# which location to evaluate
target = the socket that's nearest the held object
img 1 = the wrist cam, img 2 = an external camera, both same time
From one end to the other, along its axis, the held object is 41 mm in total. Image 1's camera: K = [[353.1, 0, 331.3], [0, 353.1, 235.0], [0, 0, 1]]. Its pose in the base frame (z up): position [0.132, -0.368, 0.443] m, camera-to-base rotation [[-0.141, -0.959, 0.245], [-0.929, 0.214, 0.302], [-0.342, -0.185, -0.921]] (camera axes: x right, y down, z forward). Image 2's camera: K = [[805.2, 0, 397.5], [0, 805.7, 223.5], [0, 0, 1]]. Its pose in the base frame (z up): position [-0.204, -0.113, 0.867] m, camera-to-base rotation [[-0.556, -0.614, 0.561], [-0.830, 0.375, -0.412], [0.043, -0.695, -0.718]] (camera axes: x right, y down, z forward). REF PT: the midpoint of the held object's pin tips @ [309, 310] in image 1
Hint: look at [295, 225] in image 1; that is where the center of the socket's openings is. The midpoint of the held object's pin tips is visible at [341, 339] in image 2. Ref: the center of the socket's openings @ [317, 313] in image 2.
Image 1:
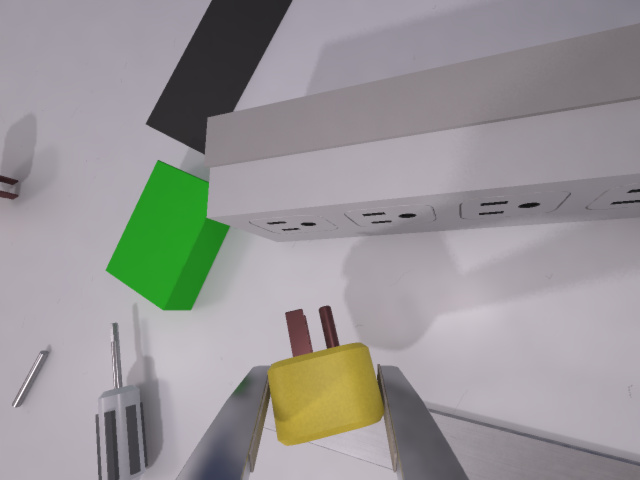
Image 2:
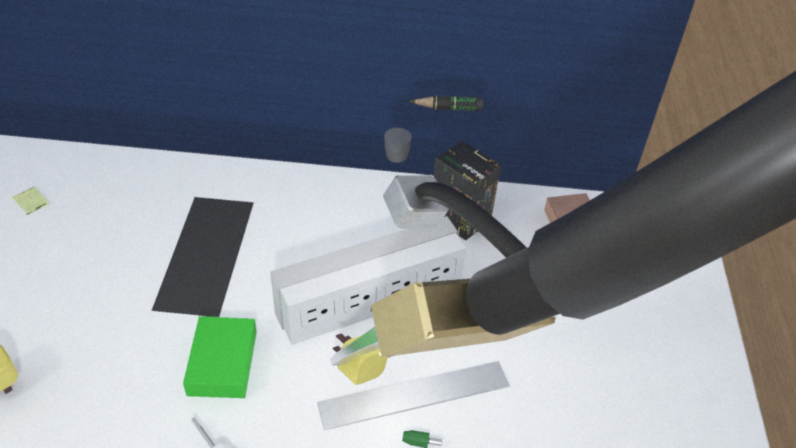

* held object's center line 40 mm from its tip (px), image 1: [333, 427]
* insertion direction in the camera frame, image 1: [0.00, -0.98, 0.20]
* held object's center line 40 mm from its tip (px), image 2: [372, 367]
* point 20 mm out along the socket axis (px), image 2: [326, 331]
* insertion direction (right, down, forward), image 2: [-0.42, -0.66, 0.62]
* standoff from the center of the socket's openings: 34.0 mm
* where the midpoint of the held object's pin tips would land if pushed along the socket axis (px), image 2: [326, 309]
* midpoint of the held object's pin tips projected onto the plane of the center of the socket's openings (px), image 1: [310, 222]
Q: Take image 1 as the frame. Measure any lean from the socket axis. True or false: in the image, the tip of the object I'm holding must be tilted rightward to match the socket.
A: True
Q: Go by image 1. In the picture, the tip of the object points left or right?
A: left
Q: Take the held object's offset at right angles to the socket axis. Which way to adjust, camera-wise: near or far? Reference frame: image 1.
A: Far.
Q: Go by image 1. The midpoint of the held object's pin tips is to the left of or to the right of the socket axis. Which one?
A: right
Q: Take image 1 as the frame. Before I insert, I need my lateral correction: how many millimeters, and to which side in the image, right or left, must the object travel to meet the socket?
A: 6.0 mm, left
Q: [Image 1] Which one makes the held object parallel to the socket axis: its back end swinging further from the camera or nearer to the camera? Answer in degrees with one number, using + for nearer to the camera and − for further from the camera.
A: -12.7
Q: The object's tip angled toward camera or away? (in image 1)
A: away
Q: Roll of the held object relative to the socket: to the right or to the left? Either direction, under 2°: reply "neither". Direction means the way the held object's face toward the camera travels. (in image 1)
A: right
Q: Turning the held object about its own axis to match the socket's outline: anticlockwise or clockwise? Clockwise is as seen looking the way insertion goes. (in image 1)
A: anticlockwise
